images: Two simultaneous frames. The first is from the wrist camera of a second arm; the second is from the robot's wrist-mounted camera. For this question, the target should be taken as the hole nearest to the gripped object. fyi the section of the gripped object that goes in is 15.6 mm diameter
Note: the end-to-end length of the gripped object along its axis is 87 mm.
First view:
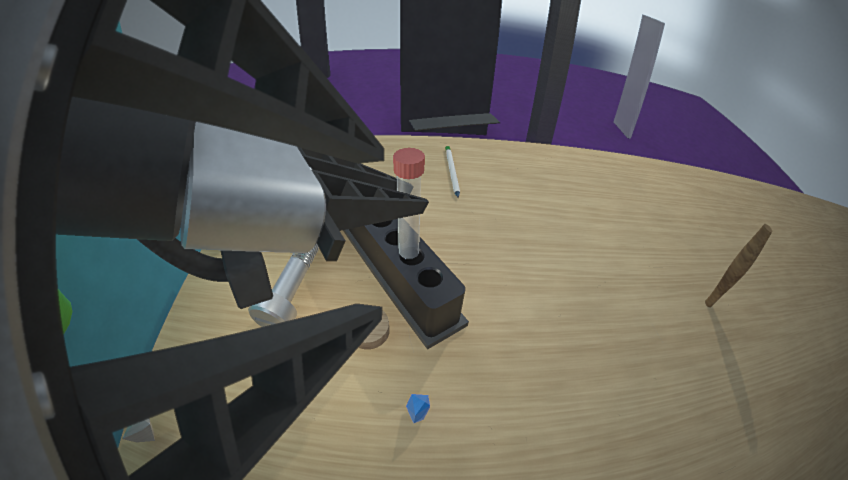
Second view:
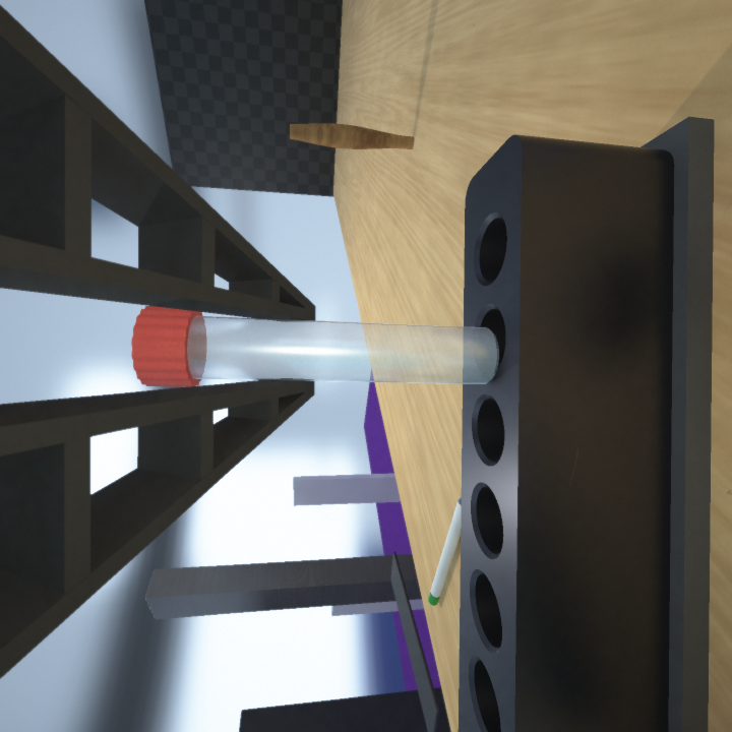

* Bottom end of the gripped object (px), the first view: (408, 252)
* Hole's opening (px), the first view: (411, 255)
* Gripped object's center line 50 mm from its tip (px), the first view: (408, 202)
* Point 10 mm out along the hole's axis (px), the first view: (411, 246)
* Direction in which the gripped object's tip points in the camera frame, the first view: [-0.03, 0.70, 0.71]
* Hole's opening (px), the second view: (487, 339)
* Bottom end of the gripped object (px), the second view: (486, 356)
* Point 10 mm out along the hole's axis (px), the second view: (453, 339)
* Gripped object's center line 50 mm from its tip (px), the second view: (302, 350)
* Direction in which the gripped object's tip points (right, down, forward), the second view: [0.99, 0.03, 0.14]
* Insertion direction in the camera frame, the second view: [0.99, 0.01, 0.14]
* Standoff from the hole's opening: 0.2 mm
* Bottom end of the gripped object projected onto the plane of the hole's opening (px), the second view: (487, 356)
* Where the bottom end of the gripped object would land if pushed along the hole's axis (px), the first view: (408, 252)
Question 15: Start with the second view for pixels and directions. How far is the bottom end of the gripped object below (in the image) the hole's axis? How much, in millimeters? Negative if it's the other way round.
4.5
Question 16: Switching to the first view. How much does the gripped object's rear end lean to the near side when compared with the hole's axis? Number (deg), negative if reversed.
1
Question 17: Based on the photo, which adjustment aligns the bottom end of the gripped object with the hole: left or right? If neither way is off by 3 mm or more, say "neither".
neither
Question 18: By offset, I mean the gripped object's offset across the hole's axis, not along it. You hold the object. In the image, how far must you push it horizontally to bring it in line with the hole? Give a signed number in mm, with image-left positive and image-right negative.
-2.3 mm
